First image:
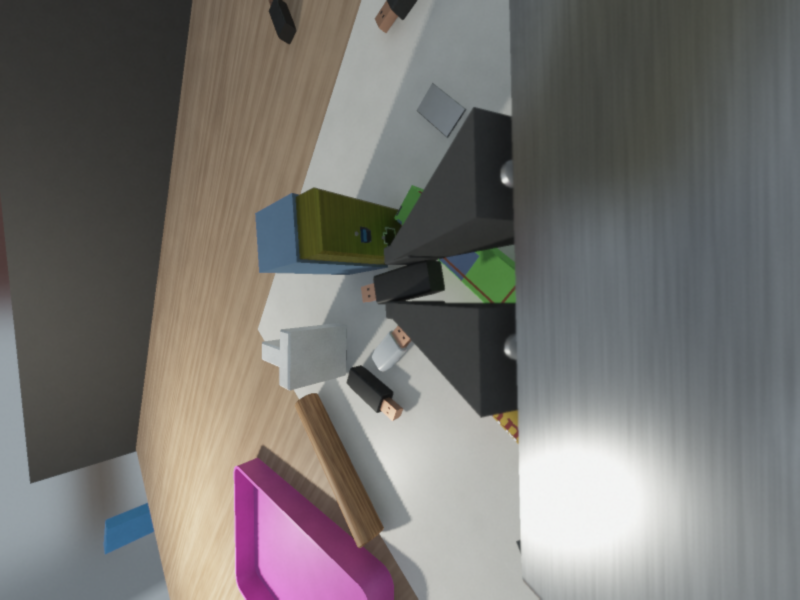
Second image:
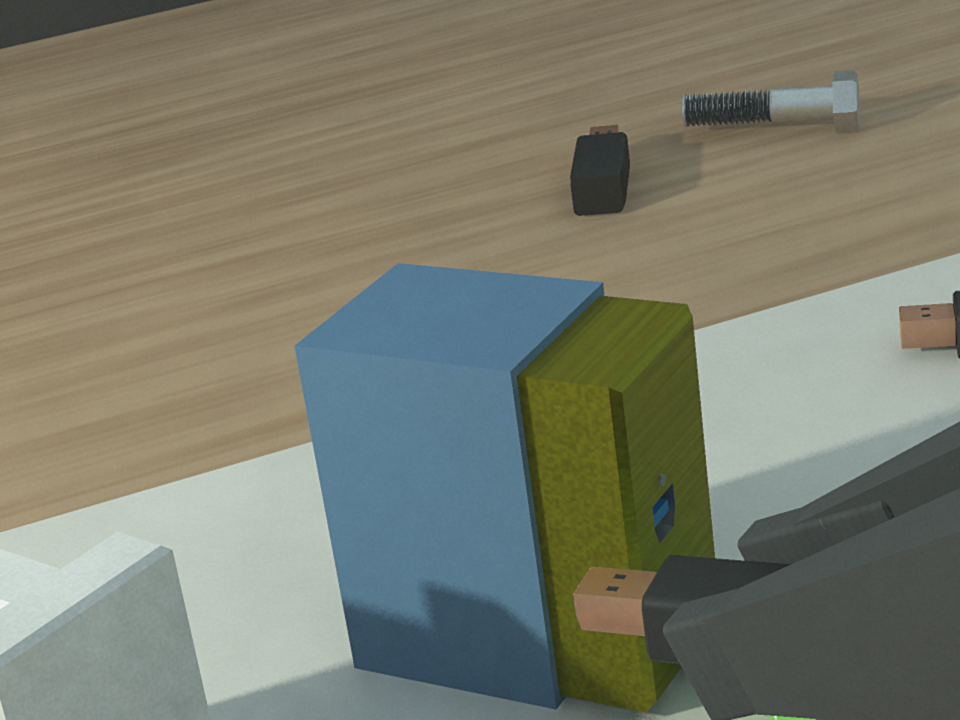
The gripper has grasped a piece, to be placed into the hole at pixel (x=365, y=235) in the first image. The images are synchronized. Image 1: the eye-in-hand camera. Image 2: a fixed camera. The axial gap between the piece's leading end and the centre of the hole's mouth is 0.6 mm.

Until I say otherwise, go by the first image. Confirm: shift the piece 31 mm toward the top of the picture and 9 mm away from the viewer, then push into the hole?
Not yet. Tilt the piece's rear end 6.1° toward the bottom of the picture, pivoting on its tip. Then make that move, and guide it straight in.

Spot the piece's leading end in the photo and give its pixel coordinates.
(366, 294)

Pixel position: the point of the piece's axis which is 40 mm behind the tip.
(426, 278)

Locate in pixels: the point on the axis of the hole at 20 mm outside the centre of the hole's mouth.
(393, 227)

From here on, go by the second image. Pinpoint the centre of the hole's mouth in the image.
(664, 514)

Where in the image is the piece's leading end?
(584, 599)

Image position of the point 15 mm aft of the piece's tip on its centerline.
(676, 608)

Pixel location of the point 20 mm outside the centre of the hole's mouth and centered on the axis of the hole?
(777, 531)

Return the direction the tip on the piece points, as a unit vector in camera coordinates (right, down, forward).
[-0.91, -0.04, 0.40]

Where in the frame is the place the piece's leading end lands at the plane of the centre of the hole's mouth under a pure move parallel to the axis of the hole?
(580, 599)

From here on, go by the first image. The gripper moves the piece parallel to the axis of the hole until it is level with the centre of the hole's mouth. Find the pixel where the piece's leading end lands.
(366, 294)

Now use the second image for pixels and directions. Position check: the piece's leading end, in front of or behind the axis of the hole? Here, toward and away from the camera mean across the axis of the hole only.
In front

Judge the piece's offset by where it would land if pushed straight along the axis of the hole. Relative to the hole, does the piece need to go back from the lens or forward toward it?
Back from the lens, 28 mm.

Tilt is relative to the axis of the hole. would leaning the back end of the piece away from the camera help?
no
